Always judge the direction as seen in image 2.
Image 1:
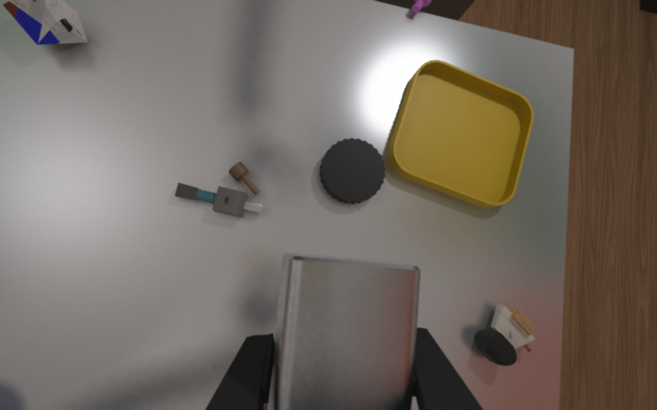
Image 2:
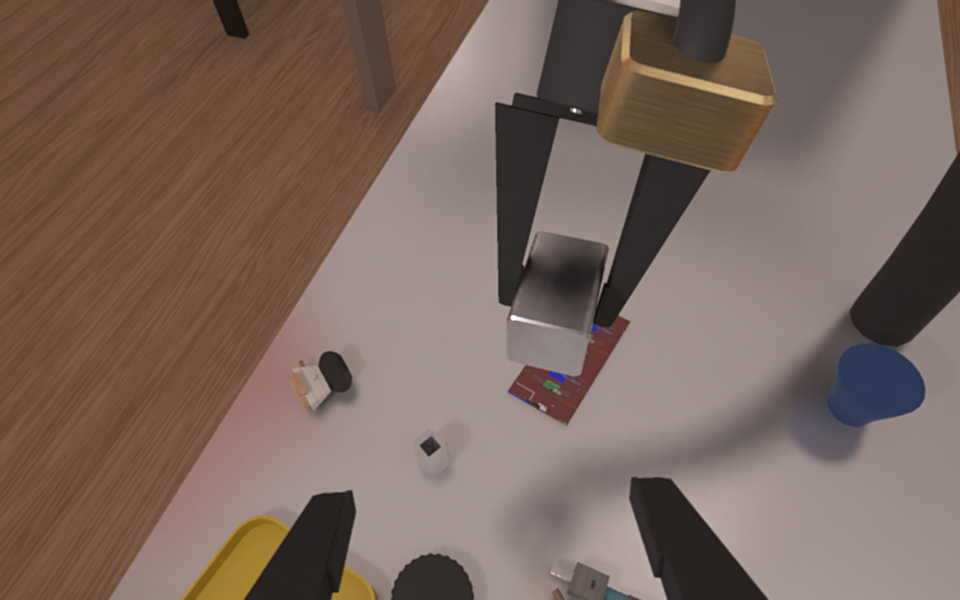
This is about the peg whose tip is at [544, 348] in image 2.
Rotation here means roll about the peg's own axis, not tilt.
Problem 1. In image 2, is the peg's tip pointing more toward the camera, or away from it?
Toward
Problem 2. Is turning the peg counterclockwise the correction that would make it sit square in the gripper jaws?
No
